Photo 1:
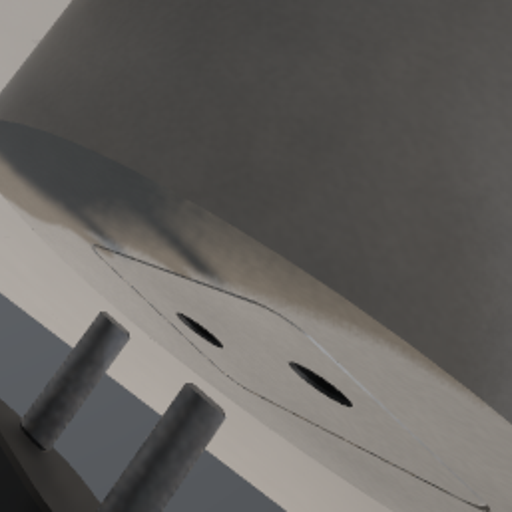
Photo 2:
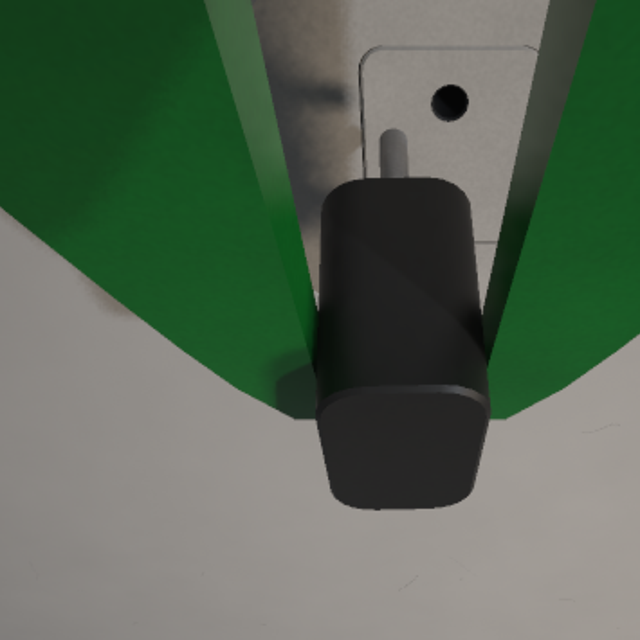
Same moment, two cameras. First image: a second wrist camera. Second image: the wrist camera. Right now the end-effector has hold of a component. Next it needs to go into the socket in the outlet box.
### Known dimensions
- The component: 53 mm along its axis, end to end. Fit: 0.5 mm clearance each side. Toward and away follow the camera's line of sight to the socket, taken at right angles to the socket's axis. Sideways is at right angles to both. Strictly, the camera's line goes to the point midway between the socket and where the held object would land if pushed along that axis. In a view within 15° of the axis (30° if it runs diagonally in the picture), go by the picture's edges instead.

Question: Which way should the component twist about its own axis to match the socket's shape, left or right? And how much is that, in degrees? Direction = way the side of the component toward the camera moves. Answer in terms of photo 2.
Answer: 0°
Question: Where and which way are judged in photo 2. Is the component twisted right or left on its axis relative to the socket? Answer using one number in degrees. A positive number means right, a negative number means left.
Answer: 0
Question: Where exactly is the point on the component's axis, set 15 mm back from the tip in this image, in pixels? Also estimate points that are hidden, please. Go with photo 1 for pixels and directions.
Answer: (79, 465)
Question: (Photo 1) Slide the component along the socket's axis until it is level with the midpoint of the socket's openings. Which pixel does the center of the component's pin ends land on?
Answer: (192, 298)
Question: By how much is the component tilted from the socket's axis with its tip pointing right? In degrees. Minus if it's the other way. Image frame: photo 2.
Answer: -1
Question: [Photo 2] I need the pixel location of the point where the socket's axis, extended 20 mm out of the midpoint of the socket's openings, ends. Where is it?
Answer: (451, 229)
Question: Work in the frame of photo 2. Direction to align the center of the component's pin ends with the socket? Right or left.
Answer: right
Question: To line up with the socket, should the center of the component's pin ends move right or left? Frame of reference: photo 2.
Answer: right
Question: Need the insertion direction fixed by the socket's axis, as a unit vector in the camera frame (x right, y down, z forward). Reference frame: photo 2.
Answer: [0.00, -0.83, 0.56]
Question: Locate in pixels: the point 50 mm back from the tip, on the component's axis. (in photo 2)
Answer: (402, 444)
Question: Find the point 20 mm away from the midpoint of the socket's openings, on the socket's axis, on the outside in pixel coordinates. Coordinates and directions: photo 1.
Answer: (164, 510)
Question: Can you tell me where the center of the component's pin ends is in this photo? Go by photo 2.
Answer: (393, 186)
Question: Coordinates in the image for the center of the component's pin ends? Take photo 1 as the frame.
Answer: (157, 355)
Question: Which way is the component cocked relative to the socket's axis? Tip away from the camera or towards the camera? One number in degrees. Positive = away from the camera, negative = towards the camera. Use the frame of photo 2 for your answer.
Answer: -8
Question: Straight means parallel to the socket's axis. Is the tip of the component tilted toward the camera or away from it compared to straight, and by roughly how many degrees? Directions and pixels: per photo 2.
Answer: Toward the camera, 8°
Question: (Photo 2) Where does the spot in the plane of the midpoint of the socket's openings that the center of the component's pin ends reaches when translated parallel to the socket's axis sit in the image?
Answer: (393, 160)
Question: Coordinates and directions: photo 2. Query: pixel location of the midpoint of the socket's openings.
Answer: (446, 157)
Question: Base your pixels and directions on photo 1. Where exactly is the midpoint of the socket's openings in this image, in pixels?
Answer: (253, 354)
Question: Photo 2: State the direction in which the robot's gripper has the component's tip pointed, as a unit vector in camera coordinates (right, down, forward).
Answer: [-0.03, -0.90, 0.44]
